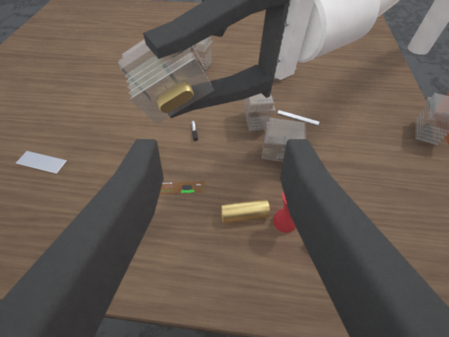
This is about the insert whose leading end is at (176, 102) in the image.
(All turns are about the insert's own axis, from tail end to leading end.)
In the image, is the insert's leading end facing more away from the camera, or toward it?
Toward
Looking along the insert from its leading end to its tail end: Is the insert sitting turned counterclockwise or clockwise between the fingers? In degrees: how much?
Counterclockwise, 24°
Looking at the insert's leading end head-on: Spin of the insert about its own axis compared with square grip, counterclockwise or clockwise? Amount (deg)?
Counterclockwise, 24°
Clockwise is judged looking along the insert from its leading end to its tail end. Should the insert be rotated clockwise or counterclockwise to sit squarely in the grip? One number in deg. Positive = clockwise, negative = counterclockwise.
24
